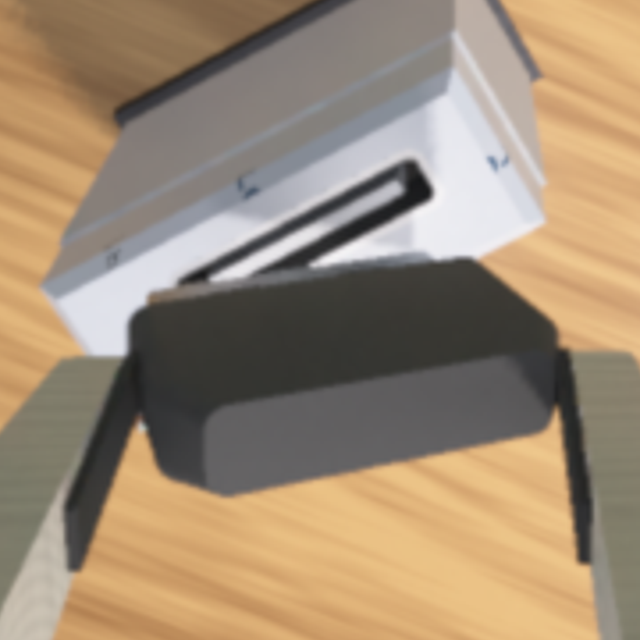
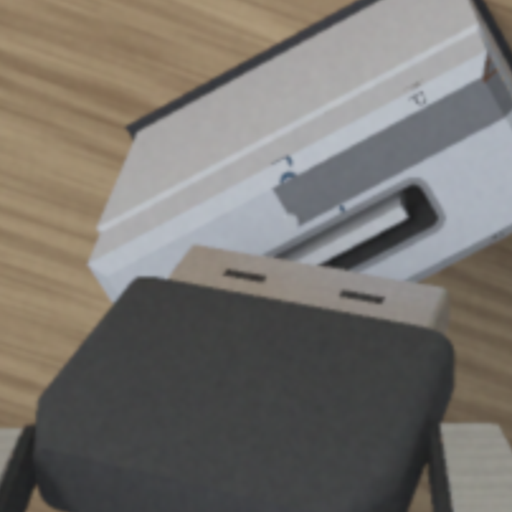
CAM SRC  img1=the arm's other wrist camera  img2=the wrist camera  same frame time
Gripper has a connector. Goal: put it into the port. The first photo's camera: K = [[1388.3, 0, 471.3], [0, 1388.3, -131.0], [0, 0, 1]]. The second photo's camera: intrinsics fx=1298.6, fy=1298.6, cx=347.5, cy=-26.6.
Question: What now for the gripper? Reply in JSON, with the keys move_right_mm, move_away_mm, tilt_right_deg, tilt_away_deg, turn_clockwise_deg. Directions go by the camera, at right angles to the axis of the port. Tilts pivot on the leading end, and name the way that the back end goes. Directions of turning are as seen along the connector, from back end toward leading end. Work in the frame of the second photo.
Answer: {"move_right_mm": -0.4, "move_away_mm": 1.6, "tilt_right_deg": 19, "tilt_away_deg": -12, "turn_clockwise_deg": -29}
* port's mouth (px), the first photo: (305, 239)
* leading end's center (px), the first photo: (292, 293)
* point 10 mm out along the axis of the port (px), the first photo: (295, 284)
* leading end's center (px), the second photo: (316, 283)
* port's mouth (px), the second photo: (314, 262)
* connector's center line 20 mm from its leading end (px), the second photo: (247, 402)
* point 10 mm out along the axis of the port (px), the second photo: (313, 300)
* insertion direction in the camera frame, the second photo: [-0.02, -0.21, 0.98]
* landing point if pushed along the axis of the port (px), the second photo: (317, 249)
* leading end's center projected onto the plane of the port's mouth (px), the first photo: (301, 252)

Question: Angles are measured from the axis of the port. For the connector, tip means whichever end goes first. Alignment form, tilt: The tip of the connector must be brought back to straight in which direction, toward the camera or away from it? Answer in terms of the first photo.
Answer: The tip must be brought back 15° toward the camera.
